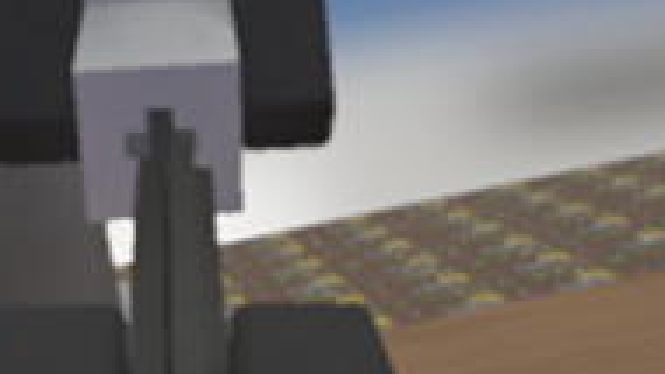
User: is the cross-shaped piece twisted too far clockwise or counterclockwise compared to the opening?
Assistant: clockwise
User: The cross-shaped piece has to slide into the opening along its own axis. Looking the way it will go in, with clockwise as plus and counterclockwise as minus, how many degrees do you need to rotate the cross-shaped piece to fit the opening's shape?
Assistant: -15°
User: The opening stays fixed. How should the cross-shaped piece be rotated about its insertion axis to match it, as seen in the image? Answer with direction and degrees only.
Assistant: counterclockwise 15 degrees
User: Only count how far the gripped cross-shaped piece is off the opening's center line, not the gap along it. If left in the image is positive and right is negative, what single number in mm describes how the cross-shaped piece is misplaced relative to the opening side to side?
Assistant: -1.6 mm
